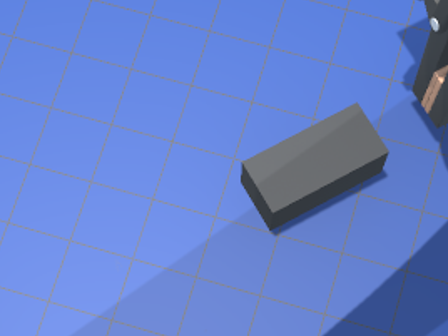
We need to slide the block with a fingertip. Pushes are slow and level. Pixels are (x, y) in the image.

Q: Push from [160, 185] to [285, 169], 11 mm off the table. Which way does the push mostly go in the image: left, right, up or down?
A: right

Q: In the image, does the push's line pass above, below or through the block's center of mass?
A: Through it

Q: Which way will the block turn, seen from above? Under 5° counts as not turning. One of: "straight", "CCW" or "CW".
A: straight
